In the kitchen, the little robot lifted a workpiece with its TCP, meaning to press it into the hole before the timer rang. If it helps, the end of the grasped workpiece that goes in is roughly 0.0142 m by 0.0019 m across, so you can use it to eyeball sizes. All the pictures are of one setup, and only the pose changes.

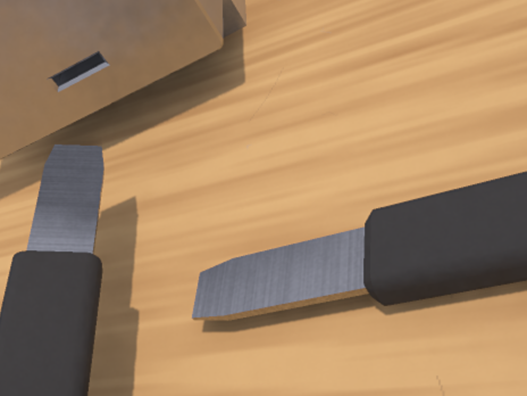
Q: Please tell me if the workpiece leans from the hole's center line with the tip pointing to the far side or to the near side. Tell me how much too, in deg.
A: 0 degrees

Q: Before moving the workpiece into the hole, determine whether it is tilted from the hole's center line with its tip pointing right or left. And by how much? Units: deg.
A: 0 degrees

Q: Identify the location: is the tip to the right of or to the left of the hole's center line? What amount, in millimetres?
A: Right, 3.6 mm

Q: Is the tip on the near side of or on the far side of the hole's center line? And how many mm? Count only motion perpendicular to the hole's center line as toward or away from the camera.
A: Far side, 3.2 mm

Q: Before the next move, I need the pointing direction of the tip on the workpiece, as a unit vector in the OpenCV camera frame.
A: [0.02, -0.75, 0.66]

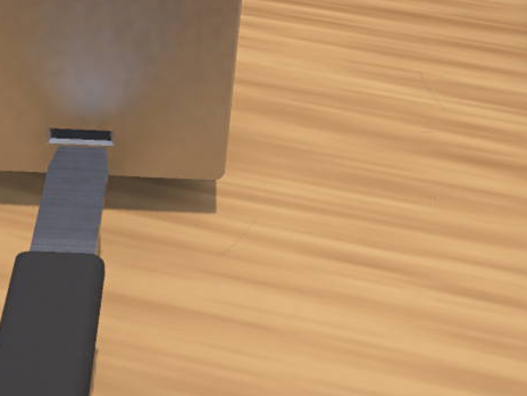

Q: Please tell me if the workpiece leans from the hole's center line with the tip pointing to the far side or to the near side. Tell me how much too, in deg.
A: 0 degrees

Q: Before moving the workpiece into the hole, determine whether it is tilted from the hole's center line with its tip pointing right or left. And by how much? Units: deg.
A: 0 degrees

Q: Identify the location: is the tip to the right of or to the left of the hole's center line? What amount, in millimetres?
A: Right, 1.0 mm

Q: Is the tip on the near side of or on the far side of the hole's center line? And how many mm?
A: Near side, 3.1 mm

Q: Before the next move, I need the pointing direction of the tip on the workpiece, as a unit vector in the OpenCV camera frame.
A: [0.03, -0.75, 0.66]

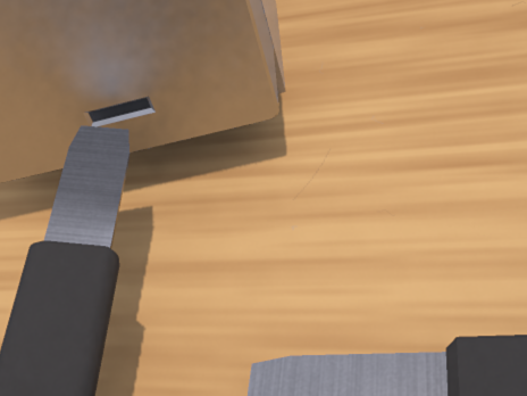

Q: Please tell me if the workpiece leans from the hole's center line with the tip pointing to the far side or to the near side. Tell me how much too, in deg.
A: Near side, 6 degrees

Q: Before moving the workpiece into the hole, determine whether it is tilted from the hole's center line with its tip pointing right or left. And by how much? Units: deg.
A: Right, 4 degrees

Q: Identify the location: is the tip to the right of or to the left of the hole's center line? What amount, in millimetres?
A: Left, 2.9 mm

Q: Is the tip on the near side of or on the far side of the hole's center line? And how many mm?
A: Near side, 0.1 mm

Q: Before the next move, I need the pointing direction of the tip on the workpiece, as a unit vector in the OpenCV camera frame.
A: [0.10, -0.80, 0.60]

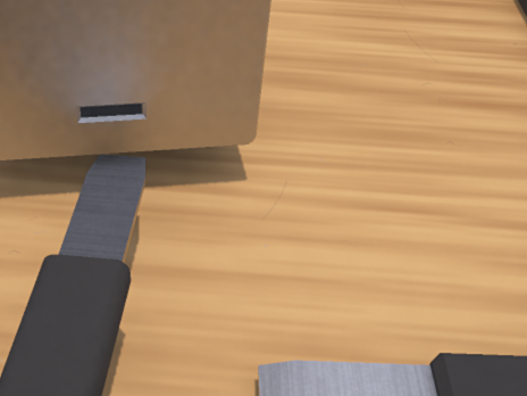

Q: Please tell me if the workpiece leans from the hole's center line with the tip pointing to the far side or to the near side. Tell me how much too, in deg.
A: Far side, 1 degree

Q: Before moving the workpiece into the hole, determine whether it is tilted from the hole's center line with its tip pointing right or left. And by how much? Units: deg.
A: Right, 16 degrees

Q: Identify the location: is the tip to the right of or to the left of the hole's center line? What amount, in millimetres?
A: Right, 1.4 mm

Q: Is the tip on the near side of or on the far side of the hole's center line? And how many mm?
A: Far side, 6.8 mm

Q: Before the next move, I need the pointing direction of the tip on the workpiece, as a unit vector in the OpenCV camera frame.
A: [0.14, -0.72, 0.68]

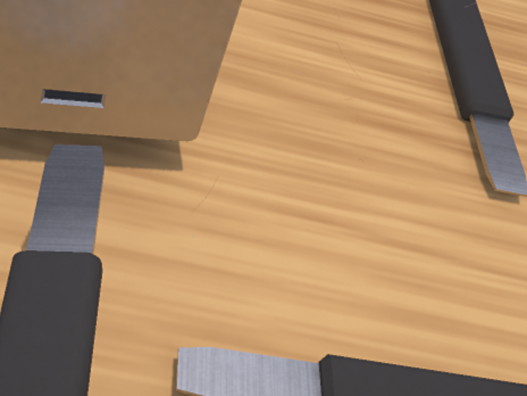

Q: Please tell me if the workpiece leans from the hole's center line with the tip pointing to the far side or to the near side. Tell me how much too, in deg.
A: Far side, 5 degrees

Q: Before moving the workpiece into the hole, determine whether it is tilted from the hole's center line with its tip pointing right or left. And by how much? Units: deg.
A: Right, 9 degrees

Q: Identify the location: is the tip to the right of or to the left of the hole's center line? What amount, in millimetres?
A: Right, 0.5 mm

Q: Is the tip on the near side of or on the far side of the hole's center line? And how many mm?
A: Near side, 6.5 mm

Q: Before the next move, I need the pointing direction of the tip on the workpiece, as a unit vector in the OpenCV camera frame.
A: [0.02, -0.75, 0.66]

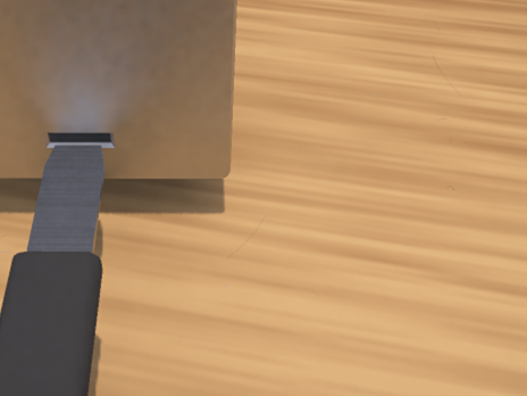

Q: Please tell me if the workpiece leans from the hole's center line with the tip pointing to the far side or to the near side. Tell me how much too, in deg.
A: 0 degrees

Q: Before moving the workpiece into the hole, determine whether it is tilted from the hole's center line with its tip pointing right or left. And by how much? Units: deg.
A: 0 degrees

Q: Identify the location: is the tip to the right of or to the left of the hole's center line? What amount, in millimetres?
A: Right, 0.1 mm

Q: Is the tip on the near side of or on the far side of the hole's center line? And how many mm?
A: 0.0 mm

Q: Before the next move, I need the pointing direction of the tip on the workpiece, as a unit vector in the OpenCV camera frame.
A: [0.02, -0.75, 0.66]

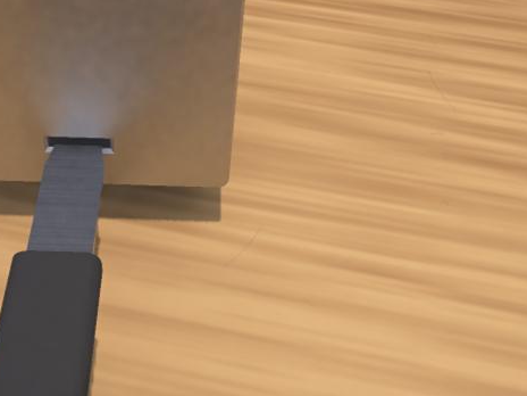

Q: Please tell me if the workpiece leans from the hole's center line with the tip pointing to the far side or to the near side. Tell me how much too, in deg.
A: 0 degrees

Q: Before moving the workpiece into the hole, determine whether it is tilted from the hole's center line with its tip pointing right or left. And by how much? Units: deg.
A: 0 degrees

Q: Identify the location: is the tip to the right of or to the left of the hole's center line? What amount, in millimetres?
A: 0.0 mm

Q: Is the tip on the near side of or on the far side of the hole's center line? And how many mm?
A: 0.0 mm

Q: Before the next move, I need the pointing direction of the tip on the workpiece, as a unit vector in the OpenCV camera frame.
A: [0.02, -0.75, 0.66]

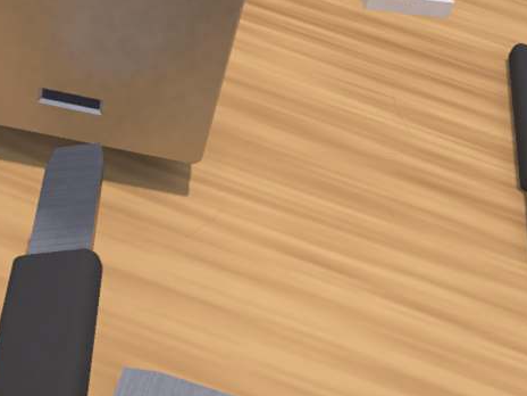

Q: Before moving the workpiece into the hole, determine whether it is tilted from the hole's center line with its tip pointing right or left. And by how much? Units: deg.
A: Left, 4 degrees

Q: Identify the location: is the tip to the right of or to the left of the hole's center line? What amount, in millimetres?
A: Right, 5.1 mm

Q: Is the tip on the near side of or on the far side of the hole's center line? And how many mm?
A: Near side, 2.4 mm

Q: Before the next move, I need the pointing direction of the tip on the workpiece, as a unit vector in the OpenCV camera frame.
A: [0.02, -0.75, 0.66]
